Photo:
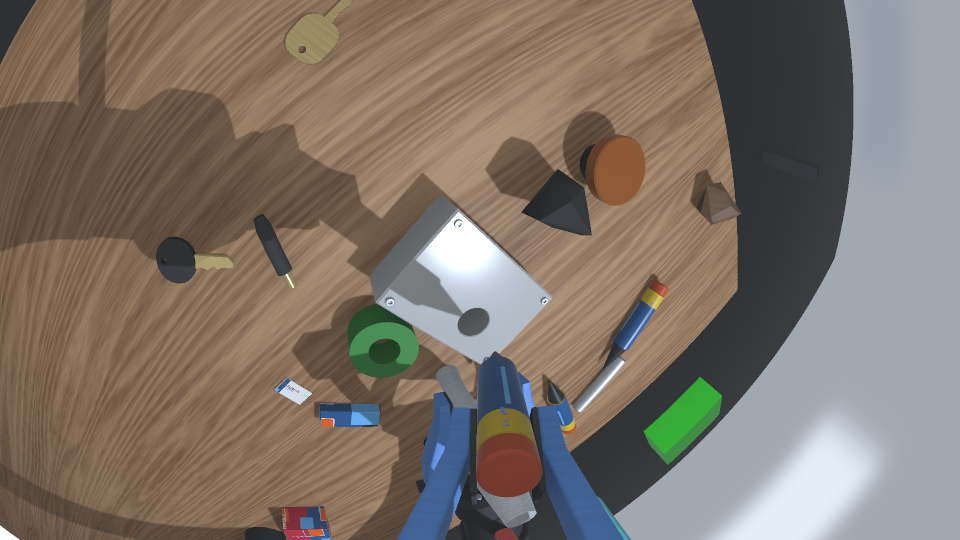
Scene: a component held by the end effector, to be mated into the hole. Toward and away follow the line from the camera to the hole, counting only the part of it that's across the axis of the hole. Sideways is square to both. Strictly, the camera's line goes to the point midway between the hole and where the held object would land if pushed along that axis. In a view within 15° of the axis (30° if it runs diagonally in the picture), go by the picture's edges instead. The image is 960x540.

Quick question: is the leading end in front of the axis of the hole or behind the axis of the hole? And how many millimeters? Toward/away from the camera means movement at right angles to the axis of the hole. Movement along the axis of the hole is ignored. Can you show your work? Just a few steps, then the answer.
Leading end at (495, 352), hole at (473, 322)
Gap along the axis ≈ 26.6 mm
Pushed straight in, it lands at (477, 325)
Its miss has a component of 4.4 px away from the viewer
Scale that way ≈ 1.26 px/mm
Offset = 4.4 / 1.26 = 3.5 mm
Answer: 3.5 mm behind
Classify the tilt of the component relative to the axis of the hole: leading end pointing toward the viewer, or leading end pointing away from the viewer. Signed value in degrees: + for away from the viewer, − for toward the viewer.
29
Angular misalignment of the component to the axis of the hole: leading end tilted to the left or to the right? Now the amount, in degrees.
9° right
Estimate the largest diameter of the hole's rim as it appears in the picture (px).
34
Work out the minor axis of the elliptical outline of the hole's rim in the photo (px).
25
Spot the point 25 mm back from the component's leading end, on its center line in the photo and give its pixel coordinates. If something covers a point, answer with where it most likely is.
(497, 370)
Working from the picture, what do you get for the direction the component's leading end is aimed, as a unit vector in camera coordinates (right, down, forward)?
[0.00, -0.12, 0.99]
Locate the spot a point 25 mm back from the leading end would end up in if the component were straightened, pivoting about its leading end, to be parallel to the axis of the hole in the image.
(515, 383)
